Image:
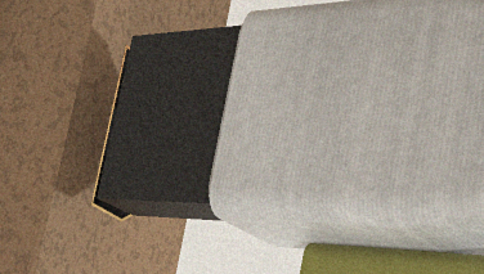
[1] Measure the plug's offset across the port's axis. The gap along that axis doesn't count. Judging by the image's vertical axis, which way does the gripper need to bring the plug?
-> Down

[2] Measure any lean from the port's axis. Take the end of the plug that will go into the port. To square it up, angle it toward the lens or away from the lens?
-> Toward the lens

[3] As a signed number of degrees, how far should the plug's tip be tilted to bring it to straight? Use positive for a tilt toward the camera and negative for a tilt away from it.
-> +8°

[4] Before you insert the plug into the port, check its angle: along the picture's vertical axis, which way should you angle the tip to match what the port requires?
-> Up

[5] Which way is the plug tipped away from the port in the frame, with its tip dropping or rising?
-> dropping

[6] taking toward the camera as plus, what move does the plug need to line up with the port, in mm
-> -7.5 mm

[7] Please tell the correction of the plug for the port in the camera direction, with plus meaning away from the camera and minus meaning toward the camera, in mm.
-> +7.5 mm
